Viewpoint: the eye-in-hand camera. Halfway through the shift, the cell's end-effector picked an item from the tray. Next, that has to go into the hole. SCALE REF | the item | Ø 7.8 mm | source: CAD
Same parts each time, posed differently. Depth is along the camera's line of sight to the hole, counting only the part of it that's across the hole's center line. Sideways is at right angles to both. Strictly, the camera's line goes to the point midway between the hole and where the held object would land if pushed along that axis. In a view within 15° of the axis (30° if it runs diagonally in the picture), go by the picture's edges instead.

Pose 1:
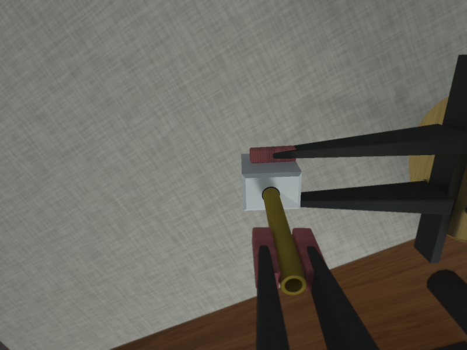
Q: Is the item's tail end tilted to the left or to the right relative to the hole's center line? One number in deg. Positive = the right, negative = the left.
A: 0
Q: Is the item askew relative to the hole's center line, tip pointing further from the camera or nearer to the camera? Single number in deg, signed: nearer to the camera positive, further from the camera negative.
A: 0
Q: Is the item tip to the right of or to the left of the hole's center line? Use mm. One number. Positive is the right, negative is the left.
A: 0.0
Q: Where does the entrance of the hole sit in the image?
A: [270, 194]
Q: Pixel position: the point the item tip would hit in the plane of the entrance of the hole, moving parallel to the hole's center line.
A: [270, 194]
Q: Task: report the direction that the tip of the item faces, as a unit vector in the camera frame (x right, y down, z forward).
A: [0.01, -0.38, 0.93]
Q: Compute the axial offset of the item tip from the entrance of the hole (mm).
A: 0.1 mm

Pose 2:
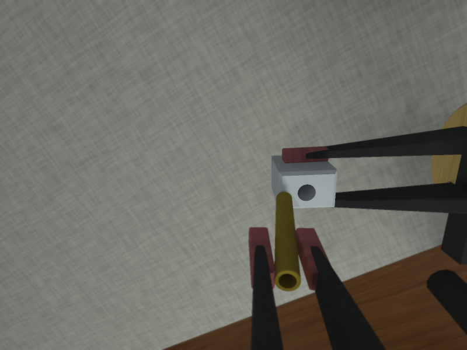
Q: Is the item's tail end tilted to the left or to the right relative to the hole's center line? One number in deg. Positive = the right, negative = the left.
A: -7
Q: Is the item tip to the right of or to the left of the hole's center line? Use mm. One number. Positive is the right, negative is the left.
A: -11.3
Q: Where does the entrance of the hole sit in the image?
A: [306, 192]
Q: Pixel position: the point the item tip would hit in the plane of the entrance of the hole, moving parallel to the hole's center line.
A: [282, 196]
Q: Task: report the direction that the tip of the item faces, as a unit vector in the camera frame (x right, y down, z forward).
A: [0.15, -0.32, 0.93]
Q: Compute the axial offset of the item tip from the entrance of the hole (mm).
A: 3.5 mm

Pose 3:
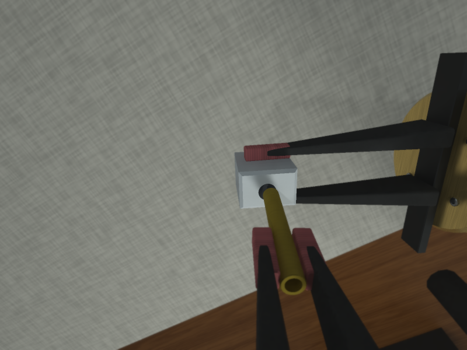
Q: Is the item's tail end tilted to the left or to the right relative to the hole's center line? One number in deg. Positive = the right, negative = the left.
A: -4
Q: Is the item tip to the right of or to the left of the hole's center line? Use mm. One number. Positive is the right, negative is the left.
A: 1.0
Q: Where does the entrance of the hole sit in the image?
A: [267, 192]
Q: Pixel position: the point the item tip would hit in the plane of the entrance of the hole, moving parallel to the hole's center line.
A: [270, 193]
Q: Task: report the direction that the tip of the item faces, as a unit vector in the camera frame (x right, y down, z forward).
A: [0.01, -0.38, 0.93]
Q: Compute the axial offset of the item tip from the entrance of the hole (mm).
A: 1.5 mm

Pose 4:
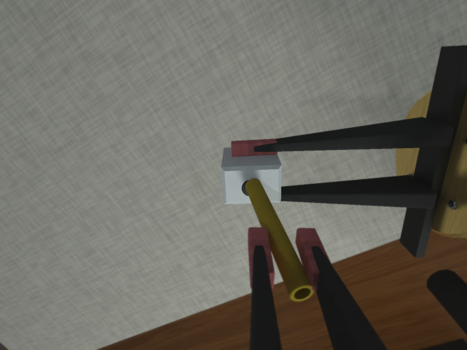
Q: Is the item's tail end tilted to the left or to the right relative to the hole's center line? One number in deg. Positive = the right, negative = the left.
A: 10
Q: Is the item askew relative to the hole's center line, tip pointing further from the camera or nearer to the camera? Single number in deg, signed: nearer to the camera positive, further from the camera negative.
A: 11
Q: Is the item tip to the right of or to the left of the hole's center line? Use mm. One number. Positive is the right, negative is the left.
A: 1.3
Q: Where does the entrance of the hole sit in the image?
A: [250, 188]
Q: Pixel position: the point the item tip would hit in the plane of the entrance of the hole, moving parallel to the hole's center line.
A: [253, 184]
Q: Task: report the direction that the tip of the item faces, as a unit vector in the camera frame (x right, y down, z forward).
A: [-0.19, -0.52, 0.83]
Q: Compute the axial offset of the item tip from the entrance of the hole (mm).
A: 1.2 mm
